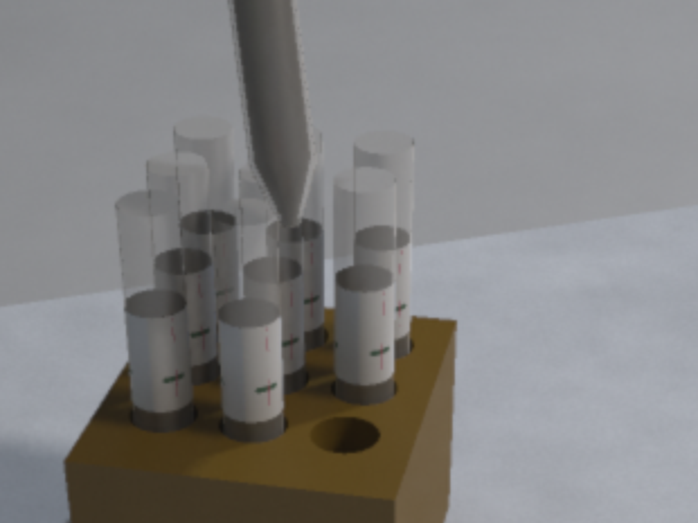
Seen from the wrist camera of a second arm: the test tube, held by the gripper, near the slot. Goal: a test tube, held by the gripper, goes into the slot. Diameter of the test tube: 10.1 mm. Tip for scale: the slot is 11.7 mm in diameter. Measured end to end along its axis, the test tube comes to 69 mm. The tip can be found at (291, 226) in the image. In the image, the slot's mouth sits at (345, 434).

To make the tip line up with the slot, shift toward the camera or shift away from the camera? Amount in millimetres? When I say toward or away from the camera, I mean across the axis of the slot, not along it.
5.5 mm away

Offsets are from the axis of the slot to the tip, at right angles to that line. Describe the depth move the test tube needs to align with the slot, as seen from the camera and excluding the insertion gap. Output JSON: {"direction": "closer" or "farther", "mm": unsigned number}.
{"direction": "farther", "mm": 5.5}

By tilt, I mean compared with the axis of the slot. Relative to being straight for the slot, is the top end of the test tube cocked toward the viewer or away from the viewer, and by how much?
Away from the viewer, 30°

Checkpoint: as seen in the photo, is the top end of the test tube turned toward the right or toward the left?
left

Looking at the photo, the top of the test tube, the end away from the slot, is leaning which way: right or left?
left
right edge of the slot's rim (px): (380, 434)
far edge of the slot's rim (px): (344, 416)
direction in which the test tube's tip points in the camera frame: [0.13, 0.98, 0.12]
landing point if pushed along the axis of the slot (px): (296, 453)
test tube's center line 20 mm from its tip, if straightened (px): (288, 96)
